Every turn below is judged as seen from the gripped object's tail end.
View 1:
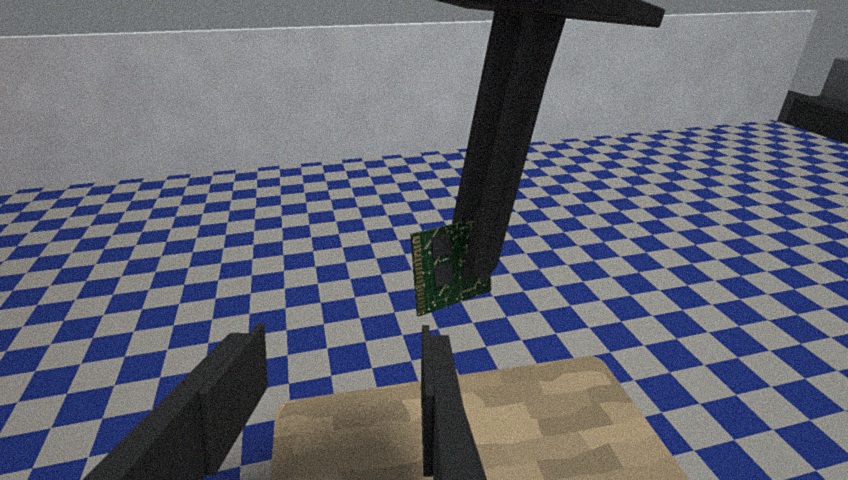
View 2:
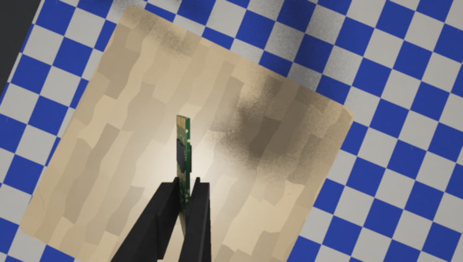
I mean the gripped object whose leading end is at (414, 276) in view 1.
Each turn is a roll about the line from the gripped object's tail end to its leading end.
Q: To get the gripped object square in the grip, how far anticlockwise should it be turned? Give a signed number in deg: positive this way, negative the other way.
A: 15
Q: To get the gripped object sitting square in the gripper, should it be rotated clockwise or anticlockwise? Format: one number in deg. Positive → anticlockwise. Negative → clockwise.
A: 15
